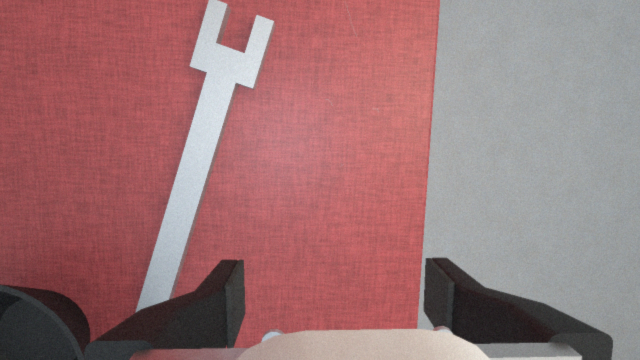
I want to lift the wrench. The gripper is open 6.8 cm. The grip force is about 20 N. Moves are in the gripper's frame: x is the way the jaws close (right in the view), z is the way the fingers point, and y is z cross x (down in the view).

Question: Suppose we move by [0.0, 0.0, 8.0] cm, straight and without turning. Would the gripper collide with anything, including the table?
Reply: No

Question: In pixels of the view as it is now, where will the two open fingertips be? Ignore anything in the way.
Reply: [268, 229] and [382, 228]

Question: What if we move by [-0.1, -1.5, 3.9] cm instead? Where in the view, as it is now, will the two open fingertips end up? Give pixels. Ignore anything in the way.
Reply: [255, 222] and [396, 221]

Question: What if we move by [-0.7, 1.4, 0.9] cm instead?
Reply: [232, 310] and [398, 308]

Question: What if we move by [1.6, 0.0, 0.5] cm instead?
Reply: [287, 280] and [458, 278]
